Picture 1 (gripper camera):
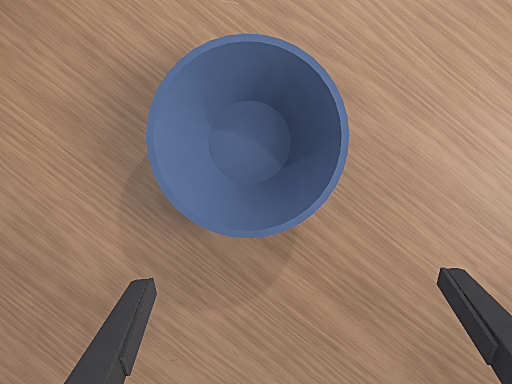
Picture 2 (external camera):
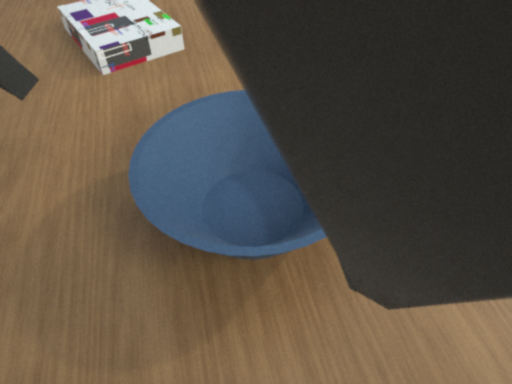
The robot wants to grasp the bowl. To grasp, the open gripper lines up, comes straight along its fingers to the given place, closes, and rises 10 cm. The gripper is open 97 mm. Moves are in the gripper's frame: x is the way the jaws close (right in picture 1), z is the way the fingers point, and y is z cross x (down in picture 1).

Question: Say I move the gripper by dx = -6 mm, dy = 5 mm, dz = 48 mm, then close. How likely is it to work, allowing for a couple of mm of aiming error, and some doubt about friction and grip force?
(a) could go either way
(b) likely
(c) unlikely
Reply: c

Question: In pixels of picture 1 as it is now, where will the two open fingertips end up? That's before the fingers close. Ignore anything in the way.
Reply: [169, 222] and [378, 214]
